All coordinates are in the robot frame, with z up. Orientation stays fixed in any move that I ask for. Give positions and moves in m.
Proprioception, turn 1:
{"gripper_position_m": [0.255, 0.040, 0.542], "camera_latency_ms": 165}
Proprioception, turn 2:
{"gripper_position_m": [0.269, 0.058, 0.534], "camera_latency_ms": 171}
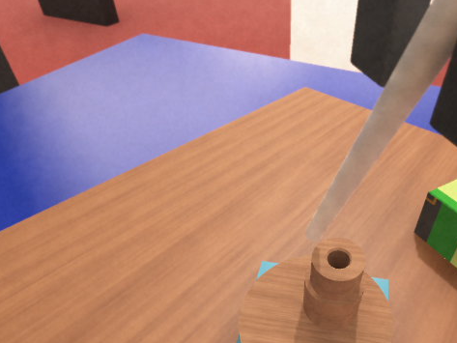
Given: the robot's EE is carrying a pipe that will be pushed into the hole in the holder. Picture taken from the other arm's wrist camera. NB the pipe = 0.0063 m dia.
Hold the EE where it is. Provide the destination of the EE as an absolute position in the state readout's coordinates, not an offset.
[0.269, 0.058, 0.534]

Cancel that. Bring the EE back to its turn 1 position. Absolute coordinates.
[0.255, 0.040, 0.542]
